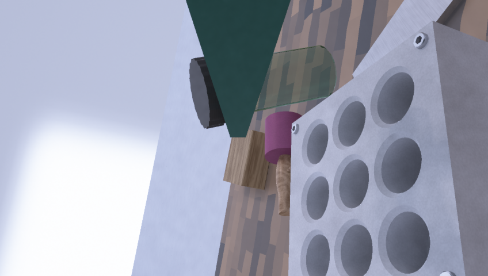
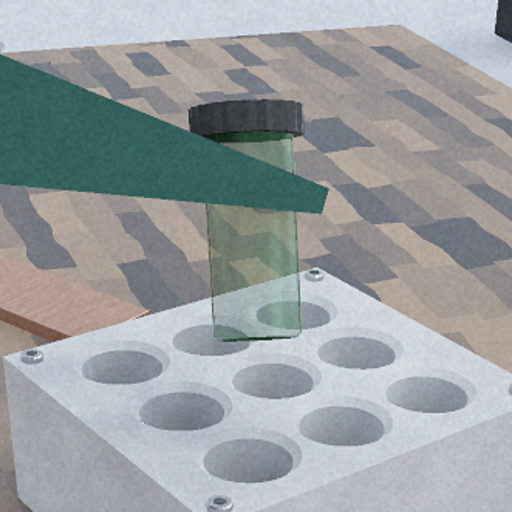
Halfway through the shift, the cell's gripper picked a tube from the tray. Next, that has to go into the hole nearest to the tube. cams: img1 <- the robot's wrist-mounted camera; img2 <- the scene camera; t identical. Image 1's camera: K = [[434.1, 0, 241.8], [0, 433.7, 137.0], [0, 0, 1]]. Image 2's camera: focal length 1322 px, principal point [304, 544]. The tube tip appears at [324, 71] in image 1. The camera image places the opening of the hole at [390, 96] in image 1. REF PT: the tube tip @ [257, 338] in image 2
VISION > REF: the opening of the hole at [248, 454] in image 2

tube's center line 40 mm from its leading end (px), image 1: [220, 90]
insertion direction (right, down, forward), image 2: [-0.03, 0.82, 0.58]

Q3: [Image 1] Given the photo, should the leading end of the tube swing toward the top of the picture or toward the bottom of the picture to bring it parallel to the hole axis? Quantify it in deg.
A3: down, 24°

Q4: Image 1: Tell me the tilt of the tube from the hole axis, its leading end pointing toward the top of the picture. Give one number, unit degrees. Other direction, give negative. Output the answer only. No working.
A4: 24

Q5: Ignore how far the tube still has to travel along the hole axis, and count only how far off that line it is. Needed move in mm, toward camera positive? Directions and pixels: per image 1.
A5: 1.8 mm

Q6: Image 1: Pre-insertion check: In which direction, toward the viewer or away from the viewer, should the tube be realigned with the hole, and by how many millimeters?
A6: Toward the viewer, 1.8 mm
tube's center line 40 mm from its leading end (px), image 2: [247, 146]
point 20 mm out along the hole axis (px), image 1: [348, 84]
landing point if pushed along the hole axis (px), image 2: [256, 458]
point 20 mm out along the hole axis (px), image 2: [249, 376]
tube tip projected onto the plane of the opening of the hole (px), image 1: [389, 91]

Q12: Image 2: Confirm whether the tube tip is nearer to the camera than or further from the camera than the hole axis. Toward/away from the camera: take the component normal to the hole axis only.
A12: nearer

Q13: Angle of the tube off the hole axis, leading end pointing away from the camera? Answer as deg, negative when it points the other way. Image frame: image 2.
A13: -24

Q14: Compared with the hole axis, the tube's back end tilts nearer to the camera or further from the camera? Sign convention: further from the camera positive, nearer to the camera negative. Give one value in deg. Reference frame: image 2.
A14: 24
